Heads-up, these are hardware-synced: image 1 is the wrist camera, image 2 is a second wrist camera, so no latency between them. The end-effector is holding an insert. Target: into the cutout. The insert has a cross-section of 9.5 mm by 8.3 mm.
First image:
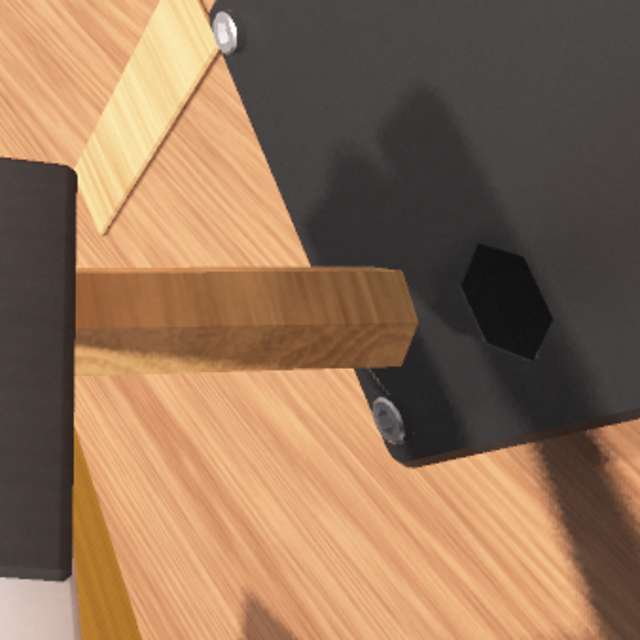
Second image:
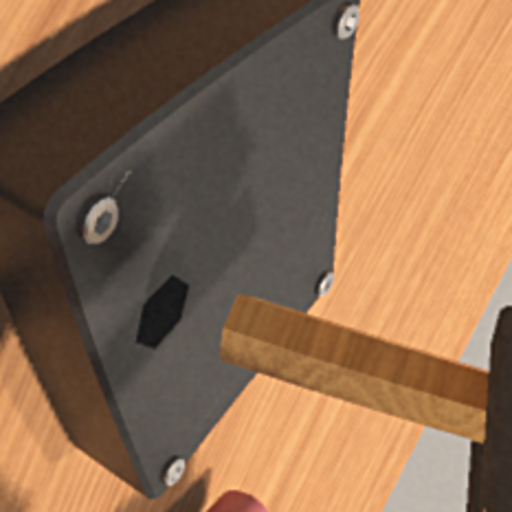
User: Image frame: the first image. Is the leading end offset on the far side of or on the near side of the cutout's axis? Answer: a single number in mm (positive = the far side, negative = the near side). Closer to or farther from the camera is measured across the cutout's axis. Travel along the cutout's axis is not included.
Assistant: 3

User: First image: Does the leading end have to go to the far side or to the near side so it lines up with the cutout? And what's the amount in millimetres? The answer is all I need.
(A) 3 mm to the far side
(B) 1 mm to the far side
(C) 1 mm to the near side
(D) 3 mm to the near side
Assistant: D

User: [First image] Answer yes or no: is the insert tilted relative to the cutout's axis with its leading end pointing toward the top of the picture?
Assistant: no

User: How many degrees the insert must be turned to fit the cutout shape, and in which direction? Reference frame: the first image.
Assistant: 9.2° clockwise

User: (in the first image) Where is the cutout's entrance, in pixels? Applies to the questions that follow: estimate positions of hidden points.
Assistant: (503, 301)

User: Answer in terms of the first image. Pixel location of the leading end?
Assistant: (385, 315)

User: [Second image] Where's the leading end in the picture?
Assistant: (233, 326)

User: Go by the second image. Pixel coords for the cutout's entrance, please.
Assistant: (163, 313)

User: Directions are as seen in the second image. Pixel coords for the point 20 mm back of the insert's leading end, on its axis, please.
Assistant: (386, 375)

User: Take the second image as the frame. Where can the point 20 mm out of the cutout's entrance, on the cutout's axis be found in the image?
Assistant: (288, 387)

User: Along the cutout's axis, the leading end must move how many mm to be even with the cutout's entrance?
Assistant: 10 mm

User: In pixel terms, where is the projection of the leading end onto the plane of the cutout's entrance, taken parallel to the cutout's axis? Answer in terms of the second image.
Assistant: (171, 289)

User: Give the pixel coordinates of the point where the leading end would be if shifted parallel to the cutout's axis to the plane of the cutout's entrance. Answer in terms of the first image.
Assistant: (476, 285)

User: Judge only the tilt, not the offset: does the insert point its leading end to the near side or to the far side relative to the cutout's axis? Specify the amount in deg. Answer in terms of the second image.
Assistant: 9.4 degrees to the near side

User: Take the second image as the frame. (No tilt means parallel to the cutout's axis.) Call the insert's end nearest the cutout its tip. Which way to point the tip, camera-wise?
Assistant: Away from the camera.
